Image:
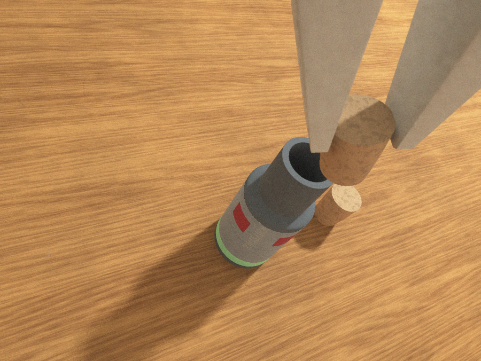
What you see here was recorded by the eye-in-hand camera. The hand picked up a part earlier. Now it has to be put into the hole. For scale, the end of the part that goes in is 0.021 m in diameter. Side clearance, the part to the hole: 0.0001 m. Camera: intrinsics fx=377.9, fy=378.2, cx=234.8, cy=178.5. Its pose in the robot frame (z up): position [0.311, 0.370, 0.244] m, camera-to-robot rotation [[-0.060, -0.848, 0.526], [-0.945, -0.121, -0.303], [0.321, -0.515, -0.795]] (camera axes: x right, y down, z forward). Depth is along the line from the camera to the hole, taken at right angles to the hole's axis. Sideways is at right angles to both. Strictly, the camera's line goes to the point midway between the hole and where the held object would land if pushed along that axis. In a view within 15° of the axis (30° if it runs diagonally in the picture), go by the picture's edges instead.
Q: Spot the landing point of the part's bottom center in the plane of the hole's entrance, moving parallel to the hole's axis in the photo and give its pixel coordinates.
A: [318, 190]

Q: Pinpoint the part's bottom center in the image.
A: [343, 165]

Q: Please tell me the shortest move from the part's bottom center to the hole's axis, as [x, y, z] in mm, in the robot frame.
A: [14.7, 1.2, 0.0]

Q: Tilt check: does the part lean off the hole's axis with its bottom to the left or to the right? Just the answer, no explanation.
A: Right

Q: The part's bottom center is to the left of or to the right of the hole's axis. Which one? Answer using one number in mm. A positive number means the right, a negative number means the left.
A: +11

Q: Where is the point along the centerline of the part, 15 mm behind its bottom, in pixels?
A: [352, 141]

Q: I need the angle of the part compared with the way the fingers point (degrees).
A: 0

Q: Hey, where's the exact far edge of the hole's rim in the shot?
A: [321, 150]

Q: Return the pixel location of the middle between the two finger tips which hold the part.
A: [355, 132]

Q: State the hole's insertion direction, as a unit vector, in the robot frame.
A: [0.00, 0.00, -1.00]

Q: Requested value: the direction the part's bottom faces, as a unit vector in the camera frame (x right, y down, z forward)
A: [0.04, 0.55, 0.84]

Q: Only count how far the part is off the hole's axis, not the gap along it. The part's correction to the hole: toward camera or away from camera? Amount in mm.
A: Away from camera, 10 mm.

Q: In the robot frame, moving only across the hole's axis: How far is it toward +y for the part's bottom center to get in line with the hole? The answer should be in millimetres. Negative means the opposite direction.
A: +1
